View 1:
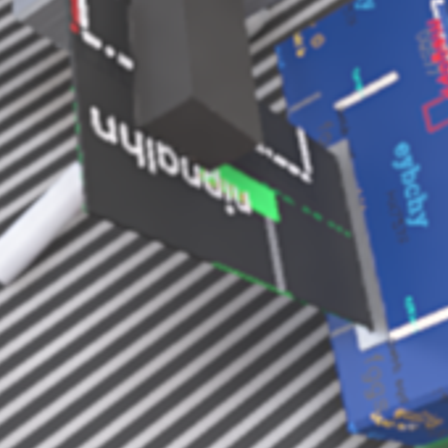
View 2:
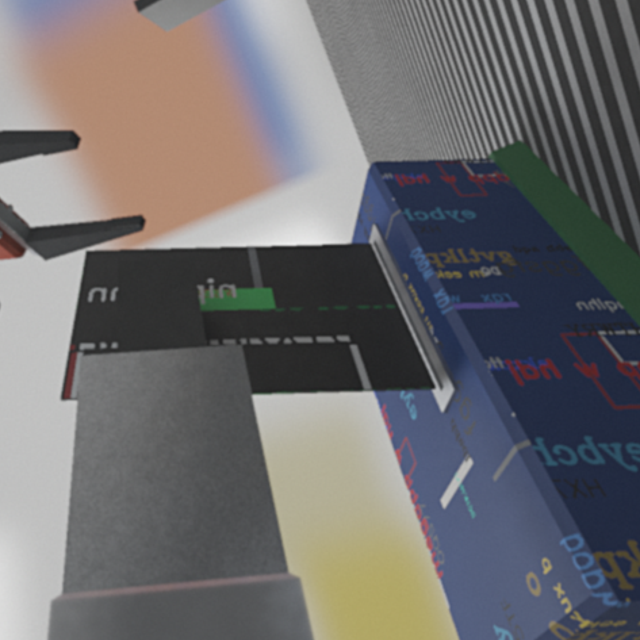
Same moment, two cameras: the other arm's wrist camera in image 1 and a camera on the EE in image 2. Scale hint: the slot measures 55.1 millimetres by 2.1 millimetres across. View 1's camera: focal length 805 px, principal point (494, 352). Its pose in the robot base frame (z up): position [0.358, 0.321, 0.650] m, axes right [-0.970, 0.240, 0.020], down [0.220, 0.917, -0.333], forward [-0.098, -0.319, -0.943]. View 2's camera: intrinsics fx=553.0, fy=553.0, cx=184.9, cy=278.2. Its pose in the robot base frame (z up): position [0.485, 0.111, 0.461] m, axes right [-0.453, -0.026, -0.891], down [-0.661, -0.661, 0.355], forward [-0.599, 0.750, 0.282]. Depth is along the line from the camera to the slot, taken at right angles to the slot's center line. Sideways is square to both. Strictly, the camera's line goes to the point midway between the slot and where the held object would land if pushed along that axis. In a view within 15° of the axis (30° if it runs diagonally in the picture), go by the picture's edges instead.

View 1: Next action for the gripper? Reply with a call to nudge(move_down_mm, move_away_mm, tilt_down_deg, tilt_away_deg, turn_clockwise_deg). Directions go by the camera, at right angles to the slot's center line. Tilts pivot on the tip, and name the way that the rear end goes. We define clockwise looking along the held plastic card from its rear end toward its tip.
nudge(0.3, 0.3, 0, 0, 0)
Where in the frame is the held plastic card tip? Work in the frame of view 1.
(351, 239)
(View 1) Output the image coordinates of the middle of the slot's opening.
(352, 240)
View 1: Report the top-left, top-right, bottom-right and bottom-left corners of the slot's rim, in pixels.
(331, 158), (337, 155), (375, 330), (368, 333)
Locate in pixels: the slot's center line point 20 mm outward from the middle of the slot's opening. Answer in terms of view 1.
(307, 214)
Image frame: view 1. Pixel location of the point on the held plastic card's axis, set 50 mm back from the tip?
(219, 162)
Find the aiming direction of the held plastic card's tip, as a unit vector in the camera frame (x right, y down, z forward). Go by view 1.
[0.41, 0.20, 0.89]
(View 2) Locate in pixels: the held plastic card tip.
(399, 306)
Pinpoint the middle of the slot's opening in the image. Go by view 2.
(403, 304)
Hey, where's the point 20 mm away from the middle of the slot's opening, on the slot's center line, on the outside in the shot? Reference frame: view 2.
(328, 307)
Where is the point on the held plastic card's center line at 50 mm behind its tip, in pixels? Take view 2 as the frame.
(211, 311)
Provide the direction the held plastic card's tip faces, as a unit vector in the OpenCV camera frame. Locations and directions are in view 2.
[1.00, -0.03, 0.01]
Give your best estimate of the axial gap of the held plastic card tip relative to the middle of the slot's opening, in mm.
1.0 mm
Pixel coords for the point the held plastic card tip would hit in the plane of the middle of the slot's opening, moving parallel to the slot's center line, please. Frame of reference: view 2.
(403, 306)
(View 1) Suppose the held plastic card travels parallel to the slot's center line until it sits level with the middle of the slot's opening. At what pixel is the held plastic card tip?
(353, 240)
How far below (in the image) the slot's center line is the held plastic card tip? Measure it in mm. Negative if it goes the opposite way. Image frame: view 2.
0.3
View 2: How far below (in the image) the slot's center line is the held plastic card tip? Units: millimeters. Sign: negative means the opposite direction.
0.3
